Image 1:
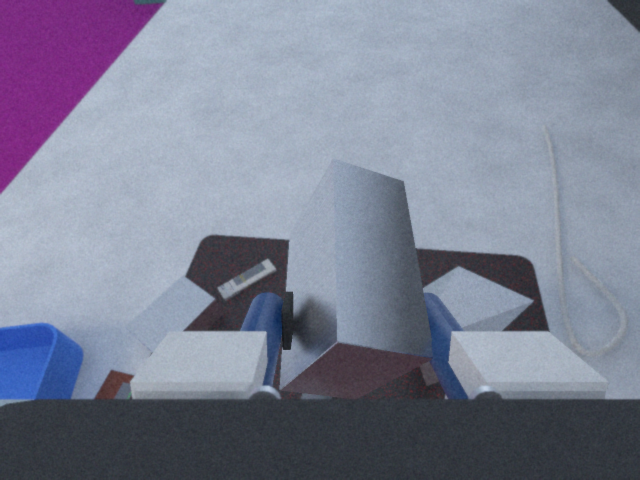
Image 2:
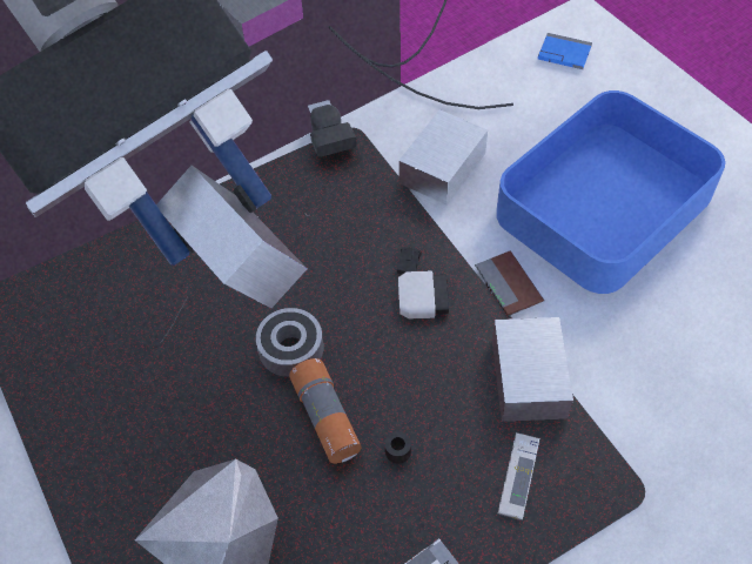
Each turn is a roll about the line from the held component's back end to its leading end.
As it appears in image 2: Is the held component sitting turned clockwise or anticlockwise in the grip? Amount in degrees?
anticlockwise, 22°
